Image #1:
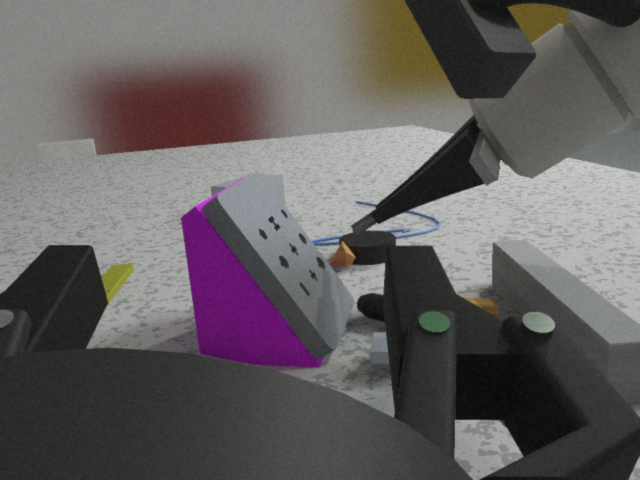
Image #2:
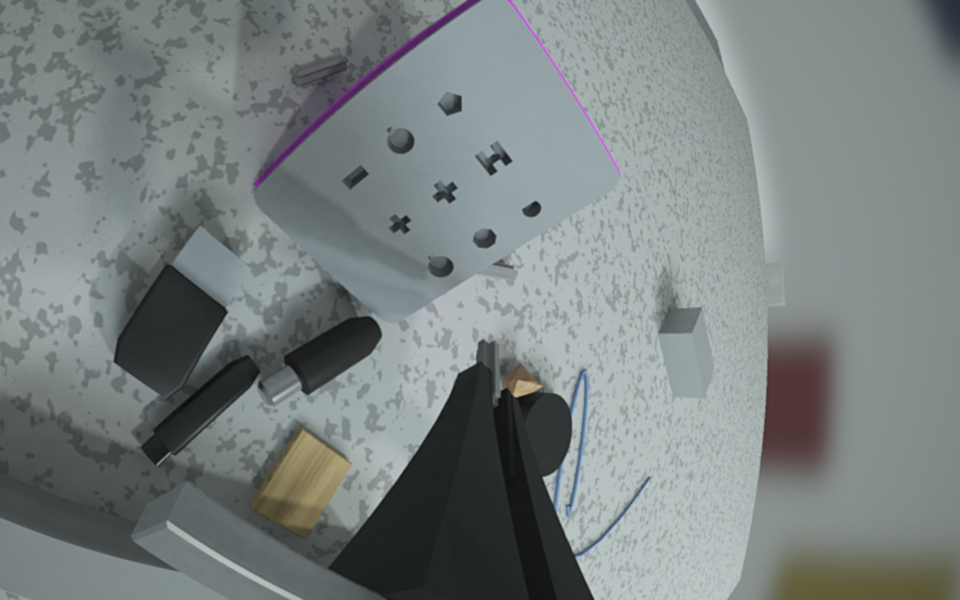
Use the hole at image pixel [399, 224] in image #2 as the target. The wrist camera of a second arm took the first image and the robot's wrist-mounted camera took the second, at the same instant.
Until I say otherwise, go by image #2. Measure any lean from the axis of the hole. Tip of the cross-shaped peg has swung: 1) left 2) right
2
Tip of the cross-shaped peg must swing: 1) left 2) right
1
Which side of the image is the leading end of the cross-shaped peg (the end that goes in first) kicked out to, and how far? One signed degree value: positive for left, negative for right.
-4.6°
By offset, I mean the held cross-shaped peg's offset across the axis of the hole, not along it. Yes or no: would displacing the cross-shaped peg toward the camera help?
Yes
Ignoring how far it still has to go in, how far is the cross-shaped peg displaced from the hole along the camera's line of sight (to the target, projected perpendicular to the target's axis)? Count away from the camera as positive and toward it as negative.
+32.6 mm
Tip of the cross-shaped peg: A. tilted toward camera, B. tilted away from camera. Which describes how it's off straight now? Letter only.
B
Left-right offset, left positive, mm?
-28.8 mm
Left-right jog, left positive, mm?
28.8 mm
